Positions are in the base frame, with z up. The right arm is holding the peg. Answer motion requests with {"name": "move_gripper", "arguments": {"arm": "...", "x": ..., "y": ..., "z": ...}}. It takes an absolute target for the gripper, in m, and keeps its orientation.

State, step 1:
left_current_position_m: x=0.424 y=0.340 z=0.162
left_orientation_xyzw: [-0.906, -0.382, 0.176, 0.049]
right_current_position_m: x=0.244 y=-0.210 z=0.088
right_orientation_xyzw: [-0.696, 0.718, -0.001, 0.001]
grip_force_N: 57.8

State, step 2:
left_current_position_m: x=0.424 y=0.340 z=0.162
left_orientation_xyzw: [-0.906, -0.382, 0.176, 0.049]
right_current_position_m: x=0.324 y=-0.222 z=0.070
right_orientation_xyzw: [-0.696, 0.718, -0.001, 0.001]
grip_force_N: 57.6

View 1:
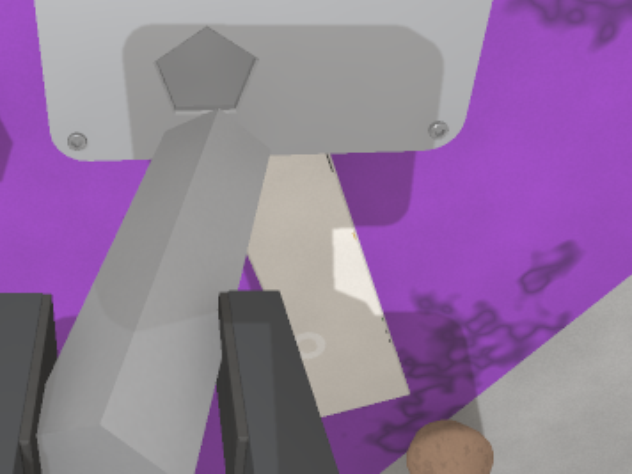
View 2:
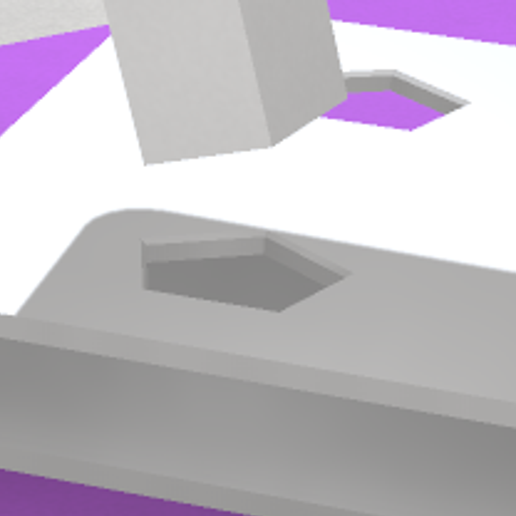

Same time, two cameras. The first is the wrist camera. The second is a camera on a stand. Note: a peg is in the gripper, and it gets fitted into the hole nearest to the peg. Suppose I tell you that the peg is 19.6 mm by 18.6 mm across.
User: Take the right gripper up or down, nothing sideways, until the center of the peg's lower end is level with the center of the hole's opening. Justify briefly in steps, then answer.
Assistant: Now at x=0.324 y=-0.222 z=0.070
Move by x=0.000 y=0.000 z=-0.016
x: 0.324 + 0.000 = 0.324
y: -0.222 + 0.000 = -0.222
z: 0.070 - 0.016 = 0.054
Answer: {"name": "move_gripper", "arguments": {"arm": "right", "x": 0.324, "y": -0.222, "z": 0.054}}
